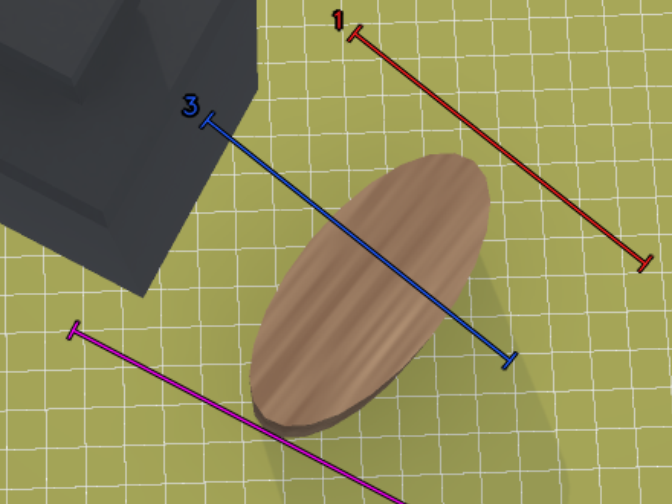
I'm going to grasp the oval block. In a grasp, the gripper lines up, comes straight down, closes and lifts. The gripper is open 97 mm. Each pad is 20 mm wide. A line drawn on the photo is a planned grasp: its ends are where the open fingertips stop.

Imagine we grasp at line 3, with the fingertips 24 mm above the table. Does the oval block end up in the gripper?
Yes
